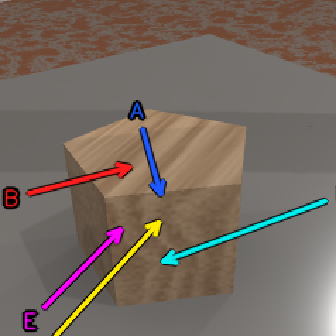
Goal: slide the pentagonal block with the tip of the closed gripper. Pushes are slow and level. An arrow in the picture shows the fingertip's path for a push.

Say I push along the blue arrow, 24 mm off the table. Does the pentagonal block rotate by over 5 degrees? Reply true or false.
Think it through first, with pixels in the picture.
The push goes from [142, 129] to [160, 193].
In the picture, it goes mostly down.
The center of mass is at [162, 202].
The push's line passes through the center of mass.
Pushing down, through the center of mass, slides it with almost no turn.
Answer: false
